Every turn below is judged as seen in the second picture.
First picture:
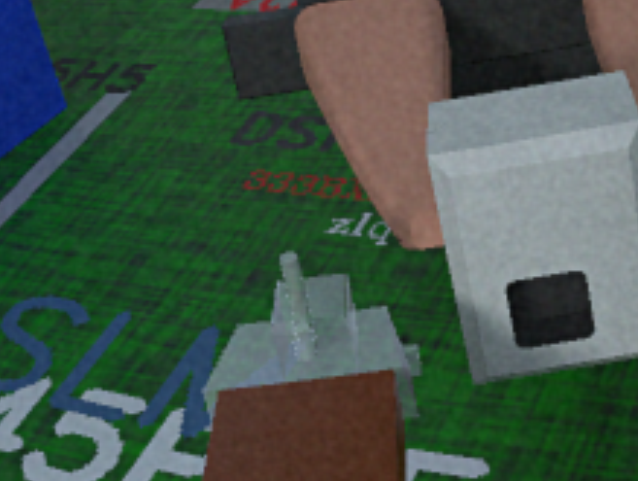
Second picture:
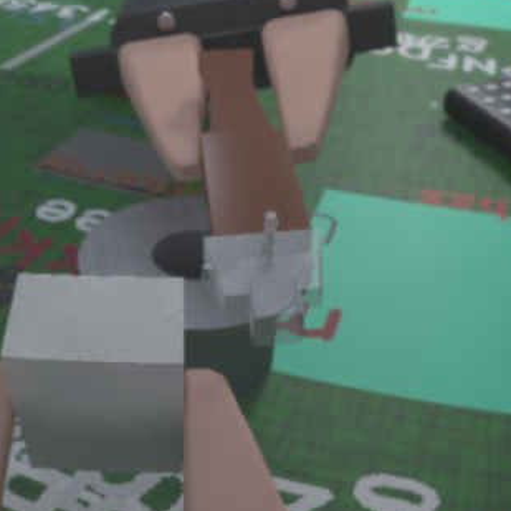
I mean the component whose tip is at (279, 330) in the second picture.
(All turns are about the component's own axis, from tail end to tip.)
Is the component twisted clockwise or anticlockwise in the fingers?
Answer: clockwise

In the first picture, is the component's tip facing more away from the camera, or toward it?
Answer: away
